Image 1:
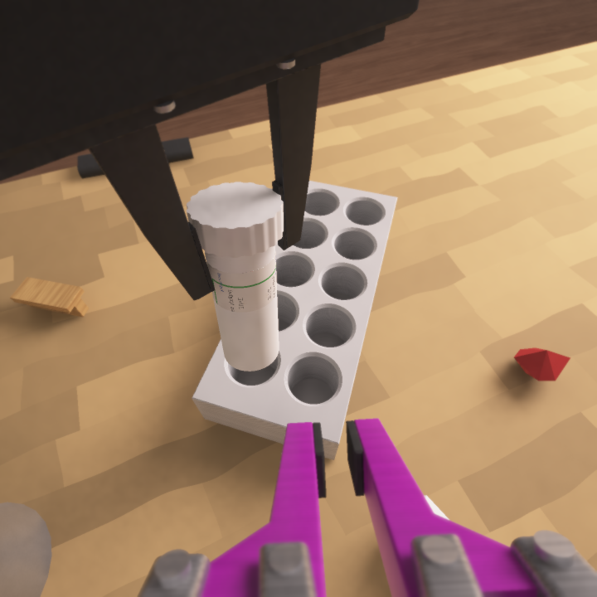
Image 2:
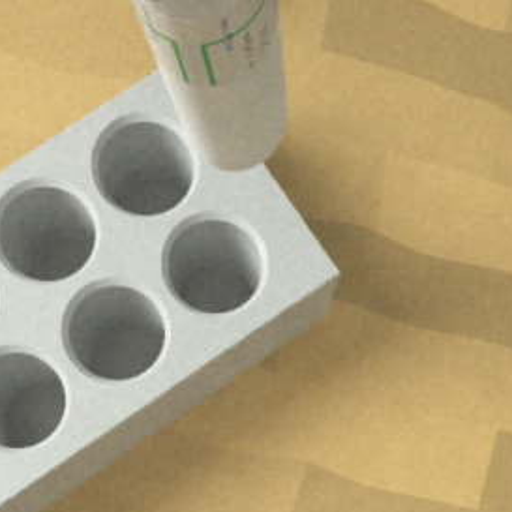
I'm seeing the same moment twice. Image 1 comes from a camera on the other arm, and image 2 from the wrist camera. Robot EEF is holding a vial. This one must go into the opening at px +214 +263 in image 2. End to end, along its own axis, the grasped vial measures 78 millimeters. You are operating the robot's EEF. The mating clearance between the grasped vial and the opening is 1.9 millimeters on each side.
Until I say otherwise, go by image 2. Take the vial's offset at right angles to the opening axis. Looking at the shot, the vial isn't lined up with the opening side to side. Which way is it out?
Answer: Right

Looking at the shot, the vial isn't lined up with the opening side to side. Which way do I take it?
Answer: Left

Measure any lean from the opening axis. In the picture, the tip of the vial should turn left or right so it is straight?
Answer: left

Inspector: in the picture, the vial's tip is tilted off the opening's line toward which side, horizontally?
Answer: Right

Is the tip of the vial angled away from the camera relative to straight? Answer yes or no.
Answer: yes

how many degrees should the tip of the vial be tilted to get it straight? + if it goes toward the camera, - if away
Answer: +9°

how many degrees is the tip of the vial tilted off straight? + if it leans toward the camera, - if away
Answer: -9°

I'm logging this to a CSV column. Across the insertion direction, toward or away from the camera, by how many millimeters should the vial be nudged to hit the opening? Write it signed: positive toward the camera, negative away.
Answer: 16

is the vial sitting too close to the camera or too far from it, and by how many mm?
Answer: too far from the camera, 16 mm
